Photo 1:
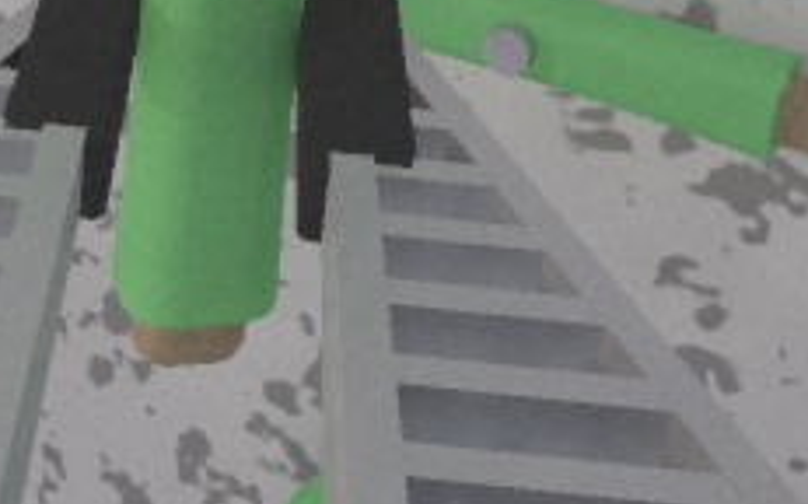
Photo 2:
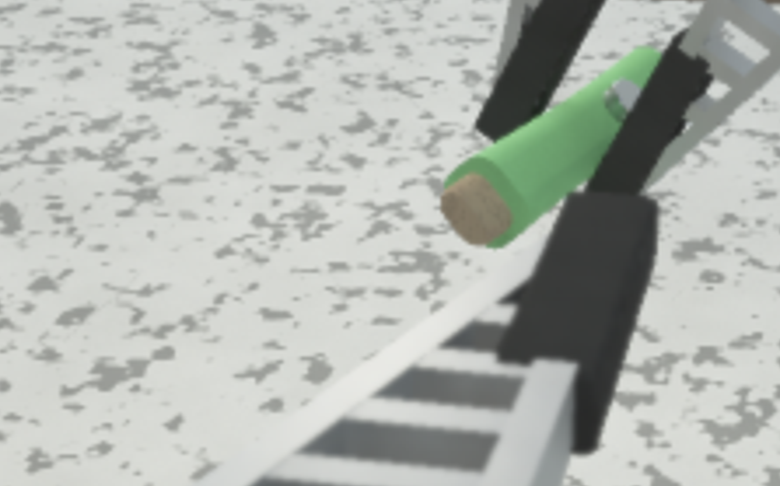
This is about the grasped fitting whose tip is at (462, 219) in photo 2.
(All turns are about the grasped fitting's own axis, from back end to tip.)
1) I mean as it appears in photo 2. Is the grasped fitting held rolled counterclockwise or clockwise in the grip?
clockwise
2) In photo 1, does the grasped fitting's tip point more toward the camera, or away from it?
away
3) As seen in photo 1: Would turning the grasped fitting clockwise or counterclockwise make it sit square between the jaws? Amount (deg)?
clockwise, 18°
